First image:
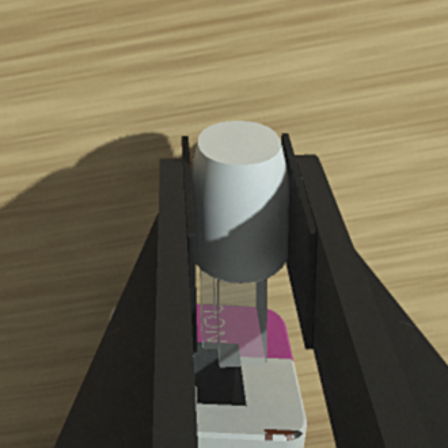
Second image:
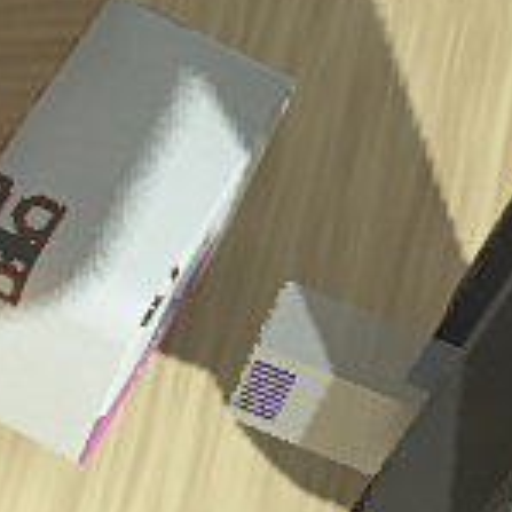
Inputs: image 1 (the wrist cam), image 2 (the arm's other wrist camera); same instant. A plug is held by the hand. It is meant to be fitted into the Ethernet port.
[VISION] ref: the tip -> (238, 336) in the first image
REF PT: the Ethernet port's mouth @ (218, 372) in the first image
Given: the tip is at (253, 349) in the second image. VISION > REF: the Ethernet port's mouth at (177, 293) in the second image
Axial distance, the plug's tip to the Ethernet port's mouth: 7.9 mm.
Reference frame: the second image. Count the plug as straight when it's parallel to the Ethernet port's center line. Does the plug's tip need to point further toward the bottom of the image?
No
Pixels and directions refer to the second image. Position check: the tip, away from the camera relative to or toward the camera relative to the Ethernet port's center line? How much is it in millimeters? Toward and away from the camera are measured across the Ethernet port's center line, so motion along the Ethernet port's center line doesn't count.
Toward, 2 mm
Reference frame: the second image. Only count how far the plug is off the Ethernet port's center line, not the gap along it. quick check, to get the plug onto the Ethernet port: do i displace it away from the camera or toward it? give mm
away from the camera, 2 mm
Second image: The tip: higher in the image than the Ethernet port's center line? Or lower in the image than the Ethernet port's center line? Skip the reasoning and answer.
Lower
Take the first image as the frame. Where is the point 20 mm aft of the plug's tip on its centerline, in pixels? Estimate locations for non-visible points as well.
(238, 222)
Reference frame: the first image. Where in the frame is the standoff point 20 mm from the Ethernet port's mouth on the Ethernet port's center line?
(230, 260)
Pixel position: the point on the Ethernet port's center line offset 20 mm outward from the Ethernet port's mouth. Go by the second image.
(391, 406)
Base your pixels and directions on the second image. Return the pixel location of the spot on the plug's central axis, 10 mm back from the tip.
(368, 395)
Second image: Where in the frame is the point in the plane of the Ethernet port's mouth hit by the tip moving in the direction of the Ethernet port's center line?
(169, 304)
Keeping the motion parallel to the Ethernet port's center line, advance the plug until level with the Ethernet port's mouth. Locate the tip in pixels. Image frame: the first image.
(233, 379)
